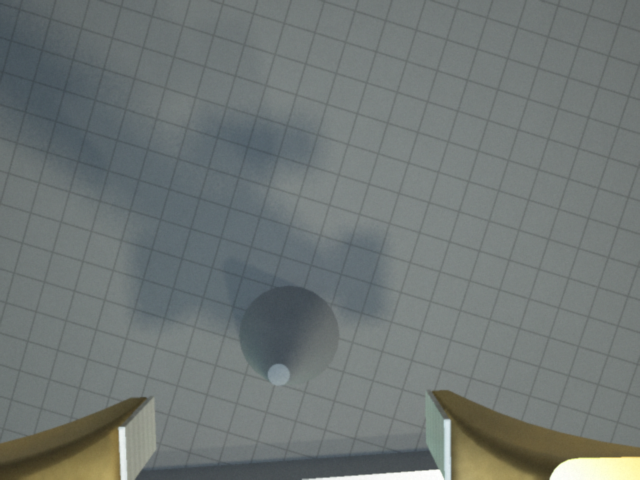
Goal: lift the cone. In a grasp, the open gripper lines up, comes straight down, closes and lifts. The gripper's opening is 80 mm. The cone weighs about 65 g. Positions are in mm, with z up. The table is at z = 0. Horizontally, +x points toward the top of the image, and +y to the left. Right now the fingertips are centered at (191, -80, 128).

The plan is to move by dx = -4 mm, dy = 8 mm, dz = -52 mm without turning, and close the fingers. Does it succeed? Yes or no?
No
